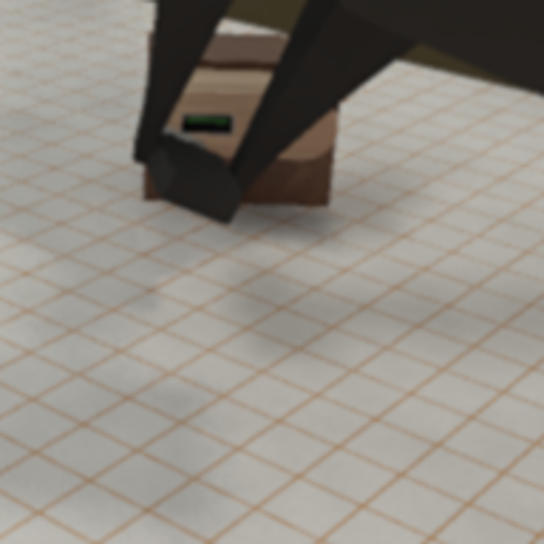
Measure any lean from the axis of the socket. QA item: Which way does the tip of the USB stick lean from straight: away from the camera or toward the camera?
The tip leans 3° away from the camera.
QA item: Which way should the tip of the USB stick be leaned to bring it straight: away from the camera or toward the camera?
The tip should be leaned 3° toward the camera.
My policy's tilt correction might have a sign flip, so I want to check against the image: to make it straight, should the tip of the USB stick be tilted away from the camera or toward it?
The tip should be tilted toward the camera.
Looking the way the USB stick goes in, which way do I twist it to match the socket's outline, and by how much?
Counterclockwise, 22°
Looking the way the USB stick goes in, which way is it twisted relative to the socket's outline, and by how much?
Clockwise, 22°
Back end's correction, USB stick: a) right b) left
b
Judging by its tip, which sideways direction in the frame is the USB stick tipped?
Left
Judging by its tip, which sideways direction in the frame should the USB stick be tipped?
Right
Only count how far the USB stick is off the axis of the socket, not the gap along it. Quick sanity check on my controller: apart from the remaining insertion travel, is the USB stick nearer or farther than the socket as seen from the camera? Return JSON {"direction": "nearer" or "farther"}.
{"direction": "nearer"}
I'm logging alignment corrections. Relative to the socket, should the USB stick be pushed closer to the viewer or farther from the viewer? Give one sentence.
It should be pushed farther from the viewer.
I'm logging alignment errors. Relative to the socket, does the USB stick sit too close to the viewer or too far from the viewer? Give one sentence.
It sits too close to the viewer.
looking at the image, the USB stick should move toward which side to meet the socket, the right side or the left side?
the right side
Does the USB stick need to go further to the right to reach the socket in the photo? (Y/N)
Y
